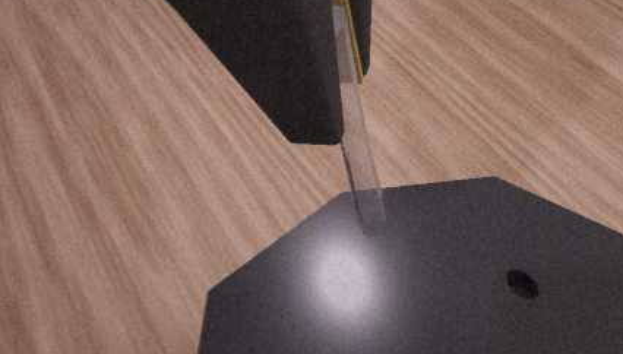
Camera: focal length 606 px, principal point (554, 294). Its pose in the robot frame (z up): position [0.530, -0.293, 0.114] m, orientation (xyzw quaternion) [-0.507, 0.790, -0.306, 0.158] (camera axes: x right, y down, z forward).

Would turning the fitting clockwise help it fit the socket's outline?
No.
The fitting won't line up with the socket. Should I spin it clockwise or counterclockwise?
Spin it 36.3° counterclockwise.
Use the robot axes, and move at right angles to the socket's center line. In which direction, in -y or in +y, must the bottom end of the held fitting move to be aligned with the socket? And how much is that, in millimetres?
22.8 mm -y
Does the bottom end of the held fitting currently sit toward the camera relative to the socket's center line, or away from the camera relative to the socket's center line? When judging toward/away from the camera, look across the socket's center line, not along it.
Away
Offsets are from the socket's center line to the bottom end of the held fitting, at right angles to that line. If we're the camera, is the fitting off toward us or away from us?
away from us
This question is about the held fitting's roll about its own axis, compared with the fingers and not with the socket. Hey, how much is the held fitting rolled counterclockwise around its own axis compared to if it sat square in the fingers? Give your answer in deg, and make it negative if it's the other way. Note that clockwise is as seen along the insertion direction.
0.0
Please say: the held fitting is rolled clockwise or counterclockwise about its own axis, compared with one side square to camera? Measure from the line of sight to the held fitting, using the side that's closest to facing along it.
Clockwise
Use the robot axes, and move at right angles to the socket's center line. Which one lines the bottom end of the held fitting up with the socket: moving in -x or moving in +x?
-x
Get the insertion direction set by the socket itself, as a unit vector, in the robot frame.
[0.00, 0.00, -1.00]
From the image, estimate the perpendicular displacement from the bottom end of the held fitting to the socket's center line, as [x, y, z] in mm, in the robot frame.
[-25.6, -22.8, 0.0]
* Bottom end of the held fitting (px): (373, 223)
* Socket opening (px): (522, 283)
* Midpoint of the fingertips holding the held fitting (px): (333, 103)
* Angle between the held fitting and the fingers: 0.0 degrees
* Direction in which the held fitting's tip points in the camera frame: [-0.06, 0.64, 0.76]
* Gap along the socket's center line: 2.3 mm
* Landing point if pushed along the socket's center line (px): (375, 231)
